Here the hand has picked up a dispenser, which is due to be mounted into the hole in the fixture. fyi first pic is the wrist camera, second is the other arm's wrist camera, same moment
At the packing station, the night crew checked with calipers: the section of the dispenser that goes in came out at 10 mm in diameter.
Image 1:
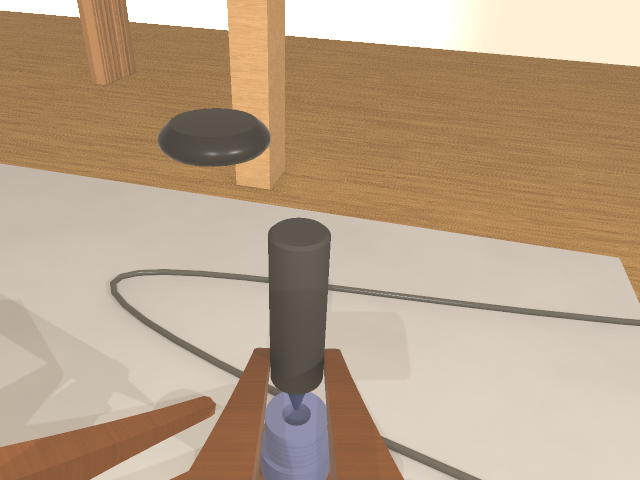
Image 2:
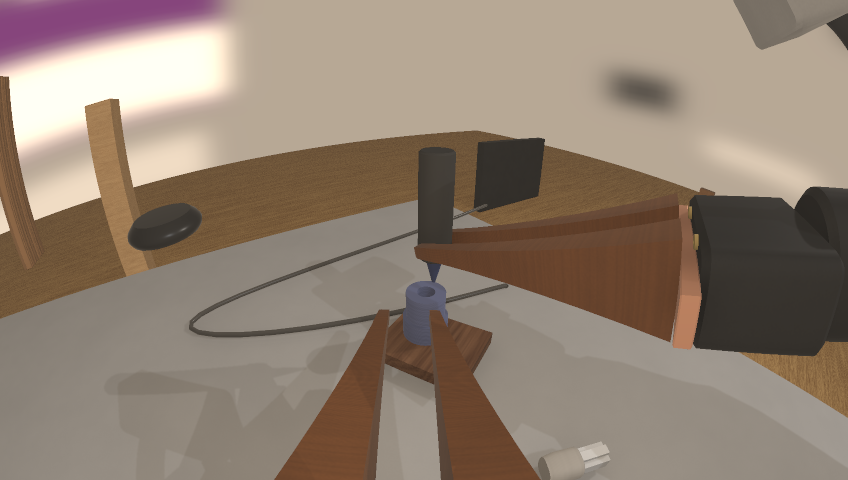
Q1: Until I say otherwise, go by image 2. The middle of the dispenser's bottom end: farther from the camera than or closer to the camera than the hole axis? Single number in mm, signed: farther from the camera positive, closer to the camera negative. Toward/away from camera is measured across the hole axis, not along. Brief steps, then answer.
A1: Image 2: lower end at (433, 281), hole at (426, 291)
Image 1: lower end at (296, 408), hole at (296, 413)
Let g be the gap along the axis, d the offset away from image 2's camera, and s the offset to the right in image 2
s ≈ 4.1 mm
In image 2 it looks 5.8 mm out along the axis: 0.82 g + 0.57 d - 0.01 s = 5.8
In image 1 it looks -0.1 mm across the axis (right is positive): 0.8 d + 0.6 s = -0.1
Solving: g = 9.3 mm, d = -3.2 mm
Final answer: -3.2
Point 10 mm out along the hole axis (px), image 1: (296, 395)
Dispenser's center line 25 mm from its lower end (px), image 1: (297, 356)
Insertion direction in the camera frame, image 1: [-0.04, 0.85, 0.52]
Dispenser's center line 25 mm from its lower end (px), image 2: (434, 241)
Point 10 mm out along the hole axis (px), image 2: (426, 277)
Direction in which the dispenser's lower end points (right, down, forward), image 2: [-0.01, 0.90, 0.44]
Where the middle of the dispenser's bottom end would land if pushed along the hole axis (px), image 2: (433, 295)
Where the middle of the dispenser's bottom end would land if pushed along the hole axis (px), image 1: (295, 425)

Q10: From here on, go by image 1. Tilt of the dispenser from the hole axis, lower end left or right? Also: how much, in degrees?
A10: 0°
